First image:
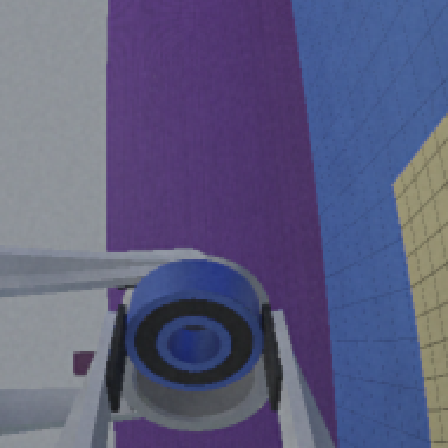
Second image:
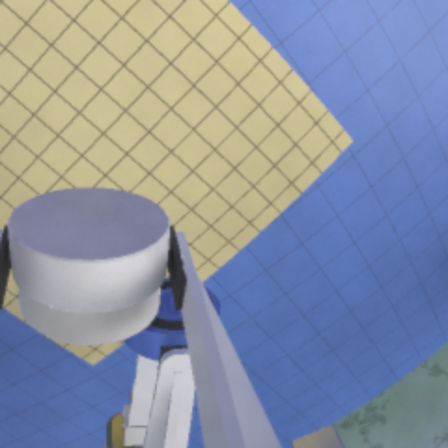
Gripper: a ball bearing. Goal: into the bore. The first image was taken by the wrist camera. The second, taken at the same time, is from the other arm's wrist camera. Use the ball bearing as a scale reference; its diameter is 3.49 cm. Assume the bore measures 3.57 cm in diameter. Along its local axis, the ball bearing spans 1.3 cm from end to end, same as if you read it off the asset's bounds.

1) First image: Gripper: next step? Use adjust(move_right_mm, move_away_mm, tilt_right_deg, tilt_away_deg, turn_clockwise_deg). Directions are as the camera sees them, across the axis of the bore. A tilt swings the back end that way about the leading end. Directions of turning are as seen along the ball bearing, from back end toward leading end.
adjust(0.3, 29.0, 1, -1, 0)
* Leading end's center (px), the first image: (194, 312)
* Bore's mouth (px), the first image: (195, 381)
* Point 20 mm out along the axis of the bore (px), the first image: (196, 431)
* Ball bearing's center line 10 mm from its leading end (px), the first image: (194, 337)
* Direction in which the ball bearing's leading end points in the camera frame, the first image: [-0.01, -0.38, 0.93]
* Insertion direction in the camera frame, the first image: [-0.02, -0.37, 0.93]
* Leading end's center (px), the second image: (171, 303)
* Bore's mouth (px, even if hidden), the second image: (89, 299)
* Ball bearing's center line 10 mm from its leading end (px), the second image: (169, 325)
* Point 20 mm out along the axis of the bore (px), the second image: (89, 341)
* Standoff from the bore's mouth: 0.27 cm
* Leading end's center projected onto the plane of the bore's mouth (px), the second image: (172, 298)
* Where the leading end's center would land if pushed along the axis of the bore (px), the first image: (194, 306)
